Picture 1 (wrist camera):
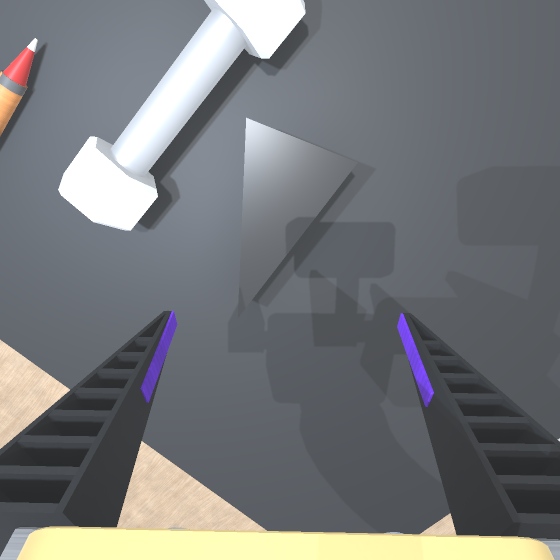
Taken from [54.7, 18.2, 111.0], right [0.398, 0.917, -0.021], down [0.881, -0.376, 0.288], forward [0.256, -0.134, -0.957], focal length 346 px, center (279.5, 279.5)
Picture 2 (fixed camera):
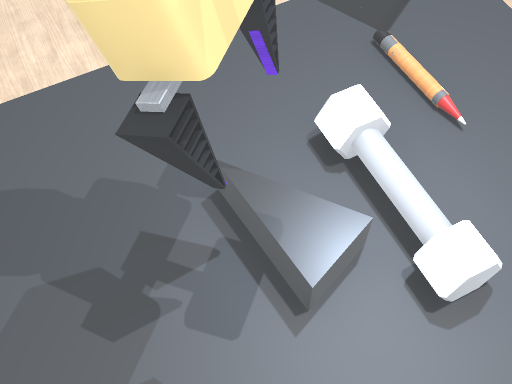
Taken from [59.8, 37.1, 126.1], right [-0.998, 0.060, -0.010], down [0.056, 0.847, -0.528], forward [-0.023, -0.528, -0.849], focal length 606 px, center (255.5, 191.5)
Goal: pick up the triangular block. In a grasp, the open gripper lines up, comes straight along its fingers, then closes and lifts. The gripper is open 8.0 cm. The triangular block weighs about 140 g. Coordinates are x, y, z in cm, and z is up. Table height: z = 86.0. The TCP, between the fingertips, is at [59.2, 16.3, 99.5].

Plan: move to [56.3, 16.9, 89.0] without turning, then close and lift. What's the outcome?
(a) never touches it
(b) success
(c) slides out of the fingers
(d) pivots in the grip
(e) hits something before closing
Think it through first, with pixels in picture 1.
Open fingertips: [214, 209] and [341, 210]
Their height above the table: 3.0 cm
Way in: clear.
The fingers overlap it by 1.4 cm from their tips.
Width at the pads: 4.8 cm
Once gripped, the pads press on it about 15° from head-on.
Weight: about 140 g
Center of mass: [279, 203]
The pads can hold that.
Answer: b

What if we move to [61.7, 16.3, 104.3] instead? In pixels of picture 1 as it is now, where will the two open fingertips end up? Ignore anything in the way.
[164, 480] and [491, 486]

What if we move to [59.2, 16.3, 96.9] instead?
[194, 293] and [379, 295]
